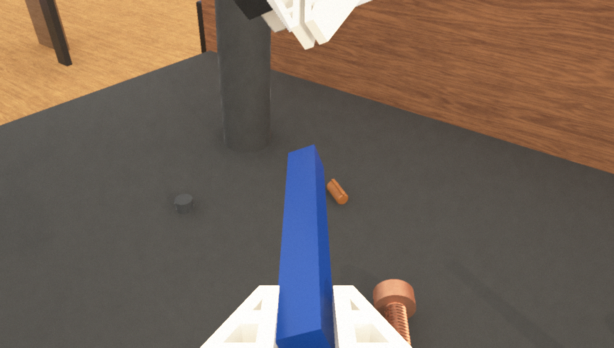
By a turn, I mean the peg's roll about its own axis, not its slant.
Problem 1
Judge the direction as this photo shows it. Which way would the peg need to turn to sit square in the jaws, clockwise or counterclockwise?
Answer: Clockwise
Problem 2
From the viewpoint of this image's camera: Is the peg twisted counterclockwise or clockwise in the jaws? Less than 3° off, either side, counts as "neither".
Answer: Counterclockwise
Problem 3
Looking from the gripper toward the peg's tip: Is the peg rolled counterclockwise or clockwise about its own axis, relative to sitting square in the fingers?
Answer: Counterclockwise
